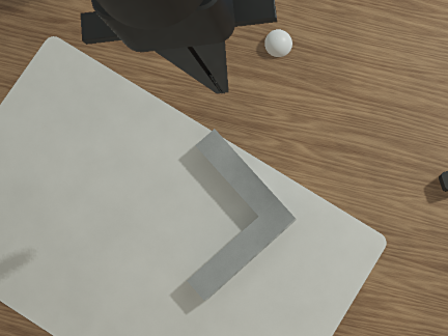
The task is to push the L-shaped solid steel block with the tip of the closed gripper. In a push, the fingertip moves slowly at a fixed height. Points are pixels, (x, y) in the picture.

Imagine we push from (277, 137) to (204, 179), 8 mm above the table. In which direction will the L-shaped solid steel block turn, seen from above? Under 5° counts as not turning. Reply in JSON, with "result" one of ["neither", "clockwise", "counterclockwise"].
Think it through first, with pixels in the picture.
In the picture, it goes mostly left.
The center of mass is at (240, 215).
The push's line passes above the center of mass.
Pushing left, above the center of mass, turns it counterclockwise.
Answer: {"result": "counterclockwise"}
